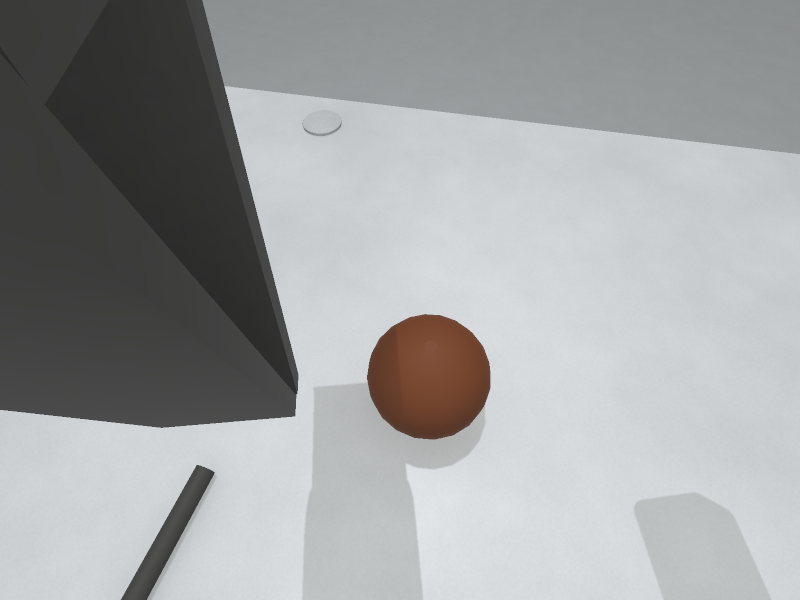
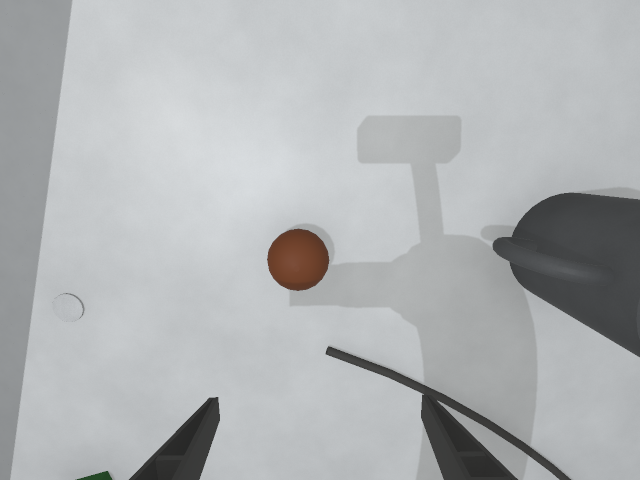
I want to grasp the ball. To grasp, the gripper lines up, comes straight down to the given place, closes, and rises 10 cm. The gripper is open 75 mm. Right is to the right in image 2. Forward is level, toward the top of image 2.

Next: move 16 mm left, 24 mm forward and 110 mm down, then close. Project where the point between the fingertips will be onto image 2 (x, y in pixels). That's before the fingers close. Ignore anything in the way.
(295, 261)

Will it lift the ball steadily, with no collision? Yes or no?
Yes

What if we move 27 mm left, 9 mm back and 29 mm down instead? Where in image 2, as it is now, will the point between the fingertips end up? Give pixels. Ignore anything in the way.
(262, 379)

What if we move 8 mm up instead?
(320, 423)

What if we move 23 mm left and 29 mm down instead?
(270, 362)

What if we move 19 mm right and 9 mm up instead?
(376, 424)

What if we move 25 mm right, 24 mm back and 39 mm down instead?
(370, 392)
